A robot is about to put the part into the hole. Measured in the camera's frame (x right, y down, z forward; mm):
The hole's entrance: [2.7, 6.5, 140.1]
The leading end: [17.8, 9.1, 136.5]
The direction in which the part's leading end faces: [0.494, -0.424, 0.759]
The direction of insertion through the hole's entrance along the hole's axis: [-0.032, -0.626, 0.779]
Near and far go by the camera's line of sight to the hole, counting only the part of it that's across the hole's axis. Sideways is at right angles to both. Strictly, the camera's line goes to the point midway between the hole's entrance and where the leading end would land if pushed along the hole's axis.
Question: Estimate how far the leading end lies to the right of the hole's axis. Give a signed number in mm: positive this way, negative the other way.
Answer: +15

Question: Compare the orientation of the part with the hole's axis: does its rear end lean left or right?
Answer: Left

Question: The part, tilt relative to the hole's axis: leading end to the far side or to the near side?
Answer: Far side
